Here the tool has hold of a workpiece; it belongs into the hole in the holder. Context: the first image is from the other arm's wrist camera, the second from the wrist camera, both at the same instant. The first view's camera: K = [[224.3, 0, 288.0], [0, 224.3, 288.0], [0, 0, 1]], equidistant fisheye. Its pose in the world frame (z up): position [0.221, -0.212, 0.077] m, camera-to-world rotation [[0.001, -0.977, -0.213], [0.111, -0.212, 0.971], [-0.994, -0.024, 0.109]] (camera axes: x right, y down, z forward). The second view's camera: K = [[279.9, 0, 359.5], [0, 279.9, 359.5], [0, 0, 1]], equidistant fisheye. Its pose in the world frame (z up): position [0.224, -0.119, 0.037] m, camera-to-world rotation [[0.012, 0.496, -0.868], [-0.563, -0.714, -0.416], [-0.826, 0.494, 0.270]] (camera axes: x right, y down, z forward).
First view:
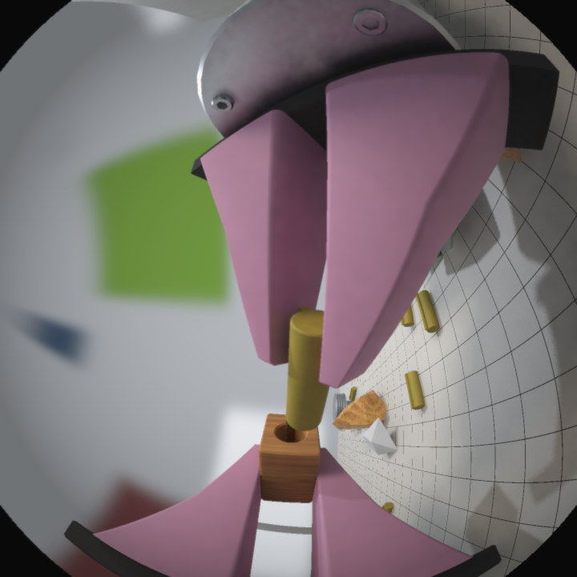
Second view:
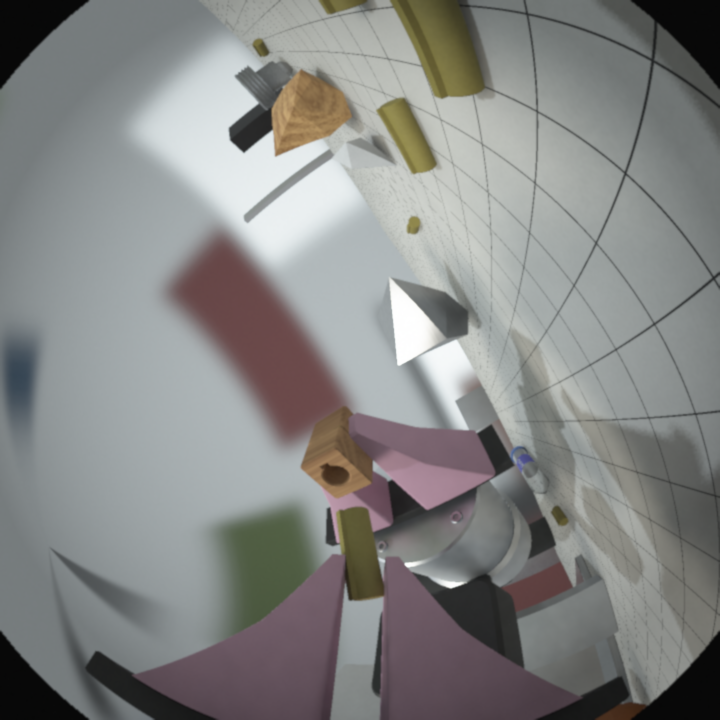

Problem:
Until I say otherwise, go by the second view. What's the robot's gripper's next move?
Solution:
Swing the workpiece's back end 14 degrees to the left and 13 degrees toward the viewer, pivoting on its tip. Turn it 23 degrees clockwise, as seen from its back end. Move the workpiece 7 mm to the left and 3 mm toward the viewer. Then push it straight in.
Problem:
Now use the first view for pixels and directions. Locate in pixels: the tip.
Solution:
(303, 416)
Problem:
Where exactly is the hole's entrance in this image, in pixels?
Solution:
(291, 431)
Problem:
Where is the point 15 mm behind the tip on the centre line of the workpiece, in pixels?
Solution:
(310, 368)
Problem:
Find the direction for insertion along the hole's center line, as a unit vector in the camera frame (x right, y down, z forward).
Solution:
[-0.04, 1.00, 0.06]
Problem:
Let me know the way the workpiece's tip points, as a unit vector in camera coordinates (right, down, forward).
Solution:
[-0.04, 0.92, 0.38]
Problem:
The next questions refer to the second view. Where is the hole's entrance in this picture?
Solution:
(336, 476)
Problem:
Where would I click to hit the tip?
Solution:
(354, 511)
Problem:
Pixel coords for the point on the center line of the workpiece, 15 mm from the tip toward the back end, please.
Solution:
(363, 562)
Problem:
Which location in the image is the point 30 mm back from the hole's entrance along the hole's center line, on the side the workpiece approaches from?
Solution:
(319, 566)
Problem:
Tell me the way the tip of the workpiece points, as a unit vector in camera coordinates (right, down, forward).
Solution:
[-0.16, -0.58, 0.80]
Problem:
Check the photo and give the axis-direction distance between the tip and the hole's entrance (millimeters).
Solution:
10 mm
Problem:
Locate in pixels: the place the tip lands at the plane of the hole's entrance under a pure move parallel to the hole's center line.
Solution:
(356, 485)
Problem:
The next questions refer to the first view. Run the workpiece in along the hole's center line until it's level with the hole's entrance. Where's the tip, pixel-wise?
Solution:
(300, 448)
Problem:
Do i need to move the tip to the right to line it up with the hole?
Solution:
no
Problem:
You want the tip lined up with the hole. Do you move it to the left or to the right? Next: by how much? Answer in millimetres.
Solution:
left, 3 mm
